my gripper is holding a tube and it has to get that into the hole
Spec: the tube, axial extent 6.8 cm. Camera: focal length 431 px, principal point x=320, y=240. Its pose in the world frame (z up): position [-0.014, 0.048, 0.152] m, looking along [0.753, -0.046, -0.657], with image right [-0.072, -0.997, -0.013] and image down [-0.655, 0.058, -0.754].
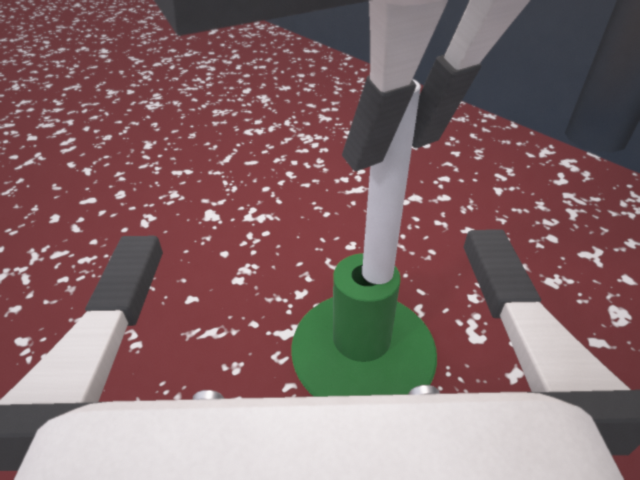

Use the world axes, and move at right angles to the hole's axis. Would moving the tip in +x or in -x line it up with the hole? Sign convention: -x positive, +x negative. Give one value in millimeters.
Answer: -0.8
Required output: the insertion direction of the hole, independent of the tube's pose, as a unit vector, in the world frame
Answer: [0.00, 0.00, -1.00]
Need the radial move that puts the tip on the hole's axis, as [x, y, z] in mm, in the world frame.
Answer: [0.8, 3.7, 0.0]
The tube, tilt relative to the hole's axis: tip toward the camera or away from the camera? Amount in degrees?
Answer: 0.0 degrees
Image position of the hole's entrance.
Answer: x=366, y=275
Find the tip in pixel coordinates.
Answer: x=377, y=272
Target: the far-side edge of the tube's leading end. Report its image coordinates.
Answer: x=378, y=262
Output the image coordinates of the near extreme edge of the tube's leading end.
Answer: x=376, y=283
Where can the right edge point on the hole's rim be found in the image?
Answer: x=382, y=276
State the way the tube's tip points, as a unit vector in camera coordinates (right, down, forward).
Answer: [0.01, 0.75, 0.66]
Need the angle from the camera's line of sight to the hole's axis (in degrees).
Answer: 44.5
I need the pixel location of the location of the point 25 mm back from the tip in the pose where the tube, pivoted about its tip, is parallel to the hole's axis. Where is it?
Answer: x=383, y=217
